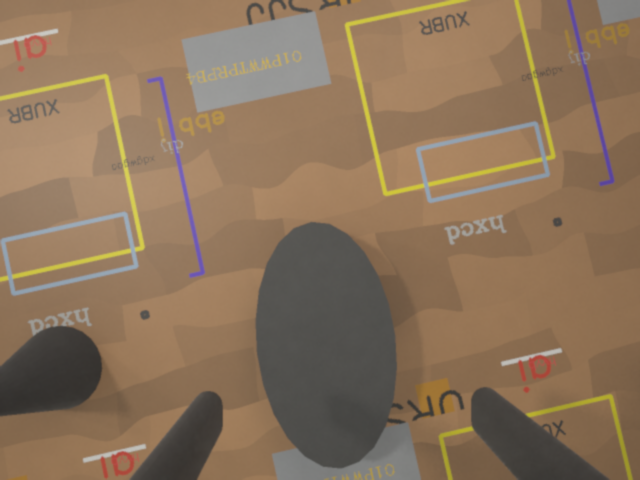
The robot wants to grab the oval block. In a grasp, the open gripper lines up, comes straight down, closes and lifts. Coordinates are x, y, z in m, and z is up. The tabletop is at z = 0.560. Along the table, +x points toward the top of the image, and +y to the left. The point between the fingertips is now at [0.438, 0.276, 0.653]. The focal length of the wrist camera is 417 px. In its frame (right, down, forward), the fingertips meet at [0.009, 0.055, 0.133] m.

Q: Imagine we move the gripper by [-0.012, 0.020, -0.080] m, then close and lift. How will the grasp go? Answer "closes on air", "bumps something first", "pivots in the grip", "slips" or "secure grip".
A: bumps something first
